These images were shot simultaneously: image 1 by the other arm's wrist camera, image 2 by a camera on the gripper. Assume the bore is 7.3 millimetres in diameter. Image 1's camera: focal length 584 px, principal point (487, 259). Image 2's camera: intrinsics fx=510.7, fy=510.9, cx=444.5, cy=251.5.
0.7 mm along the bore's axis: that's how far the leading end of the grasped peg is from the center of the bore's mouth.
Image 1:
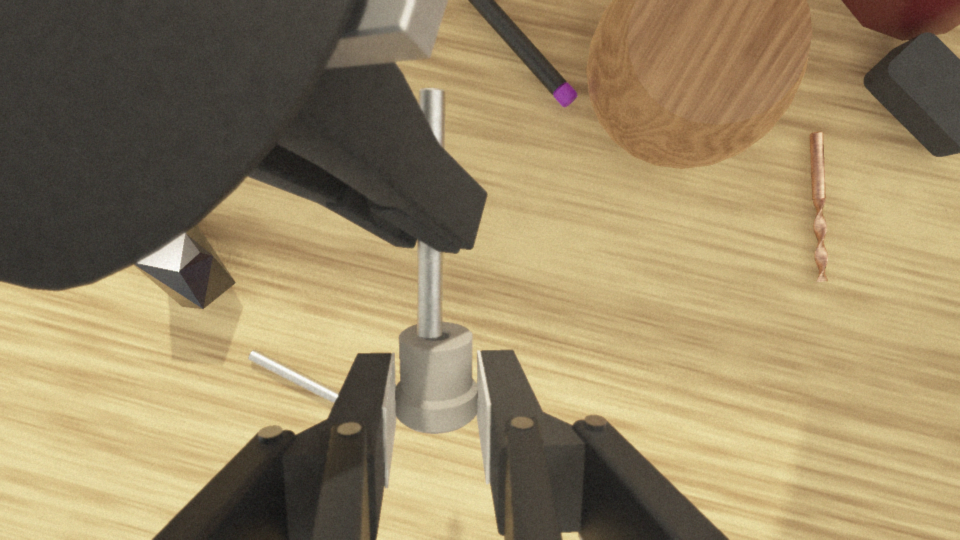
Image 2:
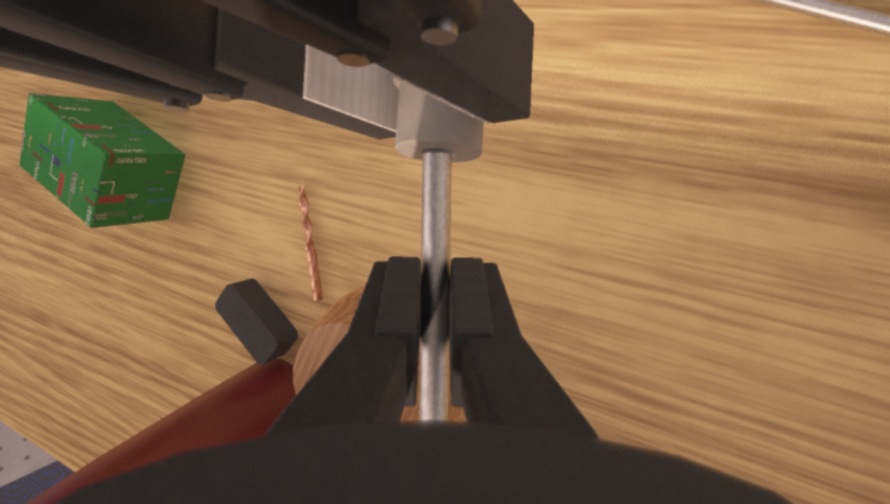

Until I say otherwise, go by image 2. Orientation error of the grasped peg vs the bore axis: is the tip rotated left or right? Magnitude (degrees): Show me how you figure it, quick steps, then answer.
Tip at (437, 152)
50 mm back along its center line: (434, 373)
If it were straight, that would be at (422, 378)
The difference has a component of 11.1 px right
At about 4.48 px/mm, that's 11.1 / 4.48 = 2.5 mm
Its rear end leans asin(2.5 / 50) = 3° that way, so its tip points left
=> left, 3°
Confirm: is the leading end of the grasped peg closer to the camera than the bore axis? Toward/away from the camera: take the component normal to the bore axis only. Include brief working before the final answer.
Image 2: tip at (437, 152), bore at (438, 152)
Image 1: tip at (429, 336), bore at (435, 334)
Let g be the gap along the axis, d the offset away from image 2's camera, and s the offset to the right in image 2
s ≈ -0.3 mm
In image 2 it looks -0.1 mm out along the axis: 0.97 g + 0.24 d = -0.1
In image 1 it looks -1.6 mm across the axis (right is positive): 0.61 d - 0.79 s = -1.6
Solving: g = 0.6 mm, d = -3.0 mm
=> yes
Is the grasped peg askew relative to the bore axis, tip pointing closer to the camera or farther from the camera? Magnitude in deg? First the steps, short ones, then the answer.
If it were straight, the grasped peg would be seen about 76° from end-on
It's seen about 82° from end-on
Its rear end leans 82 - 76 = 6° farther from the camera, so its tip points closer to the camera
=> closer, 6°
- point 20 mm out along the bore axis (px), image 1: (434, 263)
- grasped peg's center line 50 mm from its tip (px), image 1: (431, 143)
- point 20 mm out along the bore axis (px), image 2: (432, 239)
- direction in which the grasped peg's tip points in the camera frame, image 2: [0.02, -1.00, -0.05]
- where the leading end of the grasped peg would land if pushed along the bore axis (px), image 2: (437, 149)
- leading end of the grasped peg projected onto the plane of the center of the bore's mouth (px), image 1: (429, 338)
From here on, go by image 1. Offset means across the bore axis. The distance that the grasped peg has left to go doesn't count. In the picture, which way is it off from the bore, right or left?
left
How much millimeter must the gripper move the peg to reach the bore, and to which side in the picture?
1.6 mm to the right
